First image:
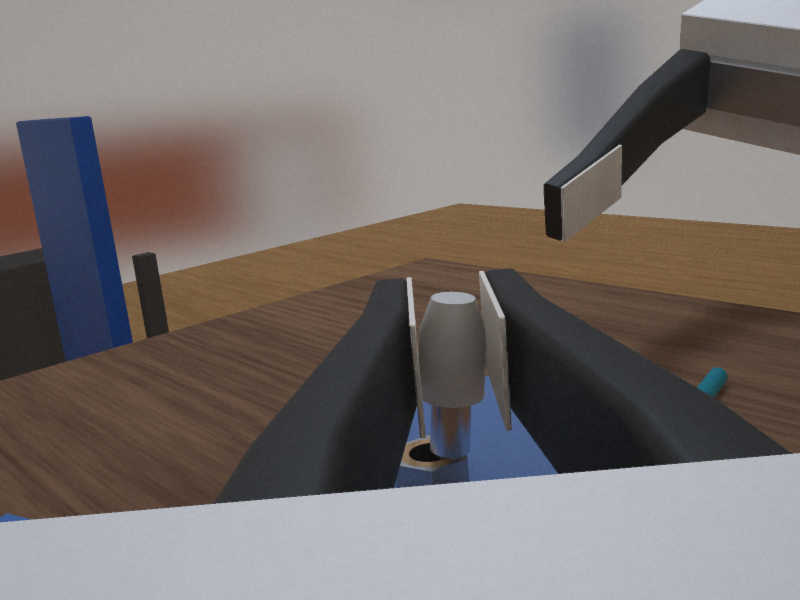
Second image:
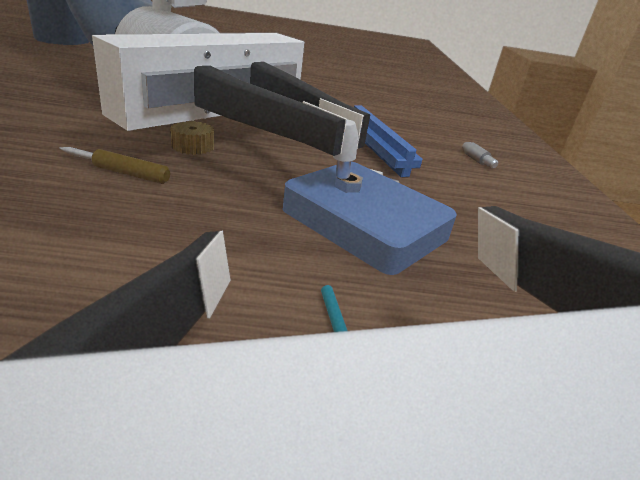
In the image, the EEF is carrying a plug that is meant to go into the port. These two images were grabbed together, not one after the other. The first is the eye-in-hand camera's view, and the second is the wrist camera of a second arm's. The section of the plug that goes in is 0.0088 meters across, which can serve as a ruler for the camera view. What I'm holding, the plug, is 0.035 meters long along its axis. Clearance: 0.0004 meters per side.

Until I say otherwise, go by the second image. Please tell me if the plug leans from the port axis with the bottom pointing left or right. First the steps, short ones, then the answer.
Bottom at (342, 177)
30 mm back along its center line: (346, 131)
If it were straight, that would be at (350, 130)
The difference has a component of 3.7 px left
At about 1.71 px/mm, that's 3.7 / 1.71 = 2.2 mm
Its upper end leans asin(2.2 / 30) = 4° that way, so its bottom points right
Final answer: Right
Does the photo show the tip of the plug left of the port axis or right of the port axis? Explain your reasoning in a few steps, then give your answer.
Bottom at (342, 177), port at (349, 177)
Gap along the axis ≈ 0.4 mm
Pushed straight in, it lands at (342, 177)
Its miss has a component of 7.2 px left
Scale that way ≈ 1.6 px/mm
Offset = 7.2 / 1.6 = 4.5 mm
Final answer: Left
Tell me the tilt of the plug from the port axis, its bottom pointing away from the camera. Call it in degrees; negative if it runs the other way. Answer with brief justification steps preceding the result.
If it were straight, the plug would be seen about 66° from end-on
It's seen about 62° from end-on
Its upper end leans 66 - 62 = 4° closer to the camera, so its bottom points farther from the camera
Final answer: 4
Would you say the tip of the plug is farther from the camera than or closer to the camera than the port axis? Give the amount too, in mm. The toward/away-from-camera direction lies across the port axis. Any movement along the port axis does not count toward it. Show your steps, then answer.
The second image: bottom at (342, 177), port at (349, 177)
The first image: bottom at (450, 453), port at (430, 452)
Let g be the gap along the axis, d the offset away from the second image's camera, and s the offset to the right in the second image
s ≈ -4.5 mm
In the second image it looks -0.4 mm out along the axis: 0.91 g + 0.41 d = -0.4
In the first image it looks 4.3 mm across the axis (right is positive): -0.81 d - 0.59 s = 4.3
Solving: g = 0.5 mm, d = -2.0 mm
Final answer: 2.0 mm closer
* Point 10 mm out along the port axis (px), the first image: (426, 410)
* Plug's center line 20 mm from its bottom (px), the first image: (451, 368)
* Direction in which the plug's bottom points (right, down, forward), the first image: [0.00, 0.96, 0.29]
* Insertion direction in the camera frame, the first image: [0.09, 0.96, 0.26]
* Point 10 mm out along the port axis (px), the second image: (352, 162)
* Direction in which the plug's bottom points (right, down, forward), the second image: [-0.06, 0.82, 0.57]
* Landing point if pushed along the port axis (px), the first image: (450, 455)
